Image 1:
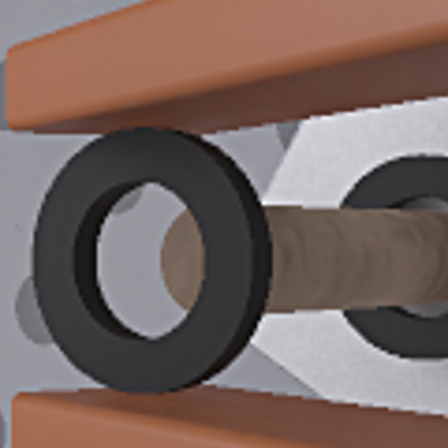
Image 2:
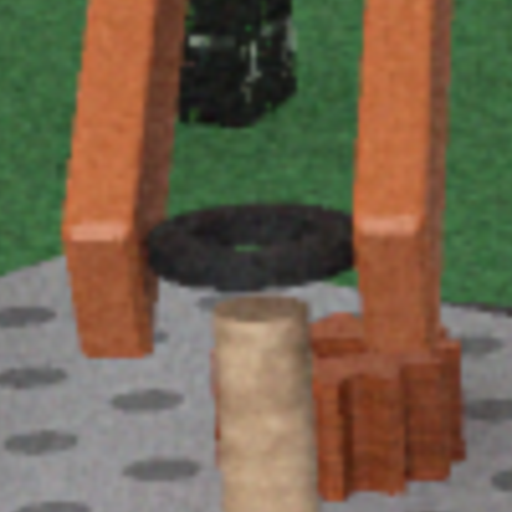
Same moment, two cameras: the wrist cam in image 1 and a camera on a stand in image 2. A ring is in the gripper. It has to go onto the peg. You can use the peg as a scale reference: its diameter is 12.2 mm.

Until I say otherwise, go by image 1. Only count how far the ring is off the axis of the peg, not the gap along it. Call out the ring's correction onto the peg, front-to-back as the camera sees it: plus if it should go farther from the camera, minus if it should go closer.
-2 mm
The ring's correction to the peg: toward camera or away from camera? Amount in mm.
Toward camera, 2 mm.
